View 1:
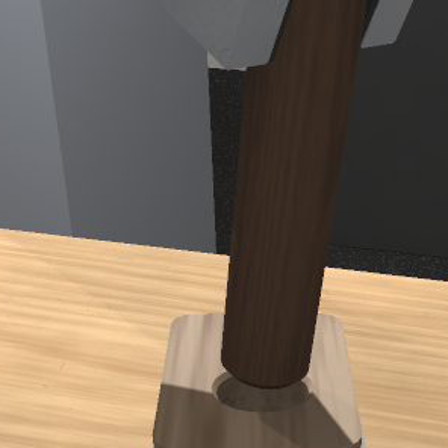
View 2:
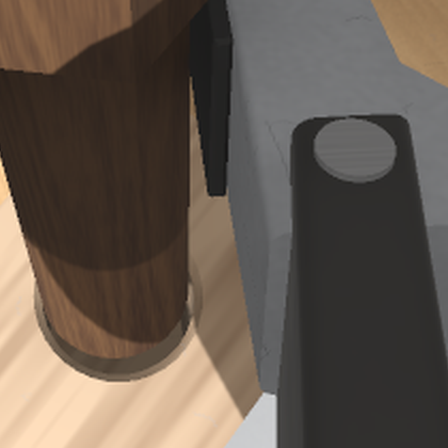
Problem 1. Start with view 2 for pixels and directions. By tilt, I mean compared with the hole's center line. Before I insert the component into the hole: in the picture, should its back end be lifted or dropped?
Dropped
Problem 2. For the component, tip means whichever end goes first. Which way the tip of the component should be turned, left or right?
It should be turned to the left.
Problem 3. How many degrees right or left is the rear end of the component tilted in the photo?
3° left.
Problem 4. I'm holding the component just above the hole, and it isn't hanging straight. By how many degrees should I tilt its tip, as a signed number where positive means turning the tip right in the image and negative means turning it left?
-3°
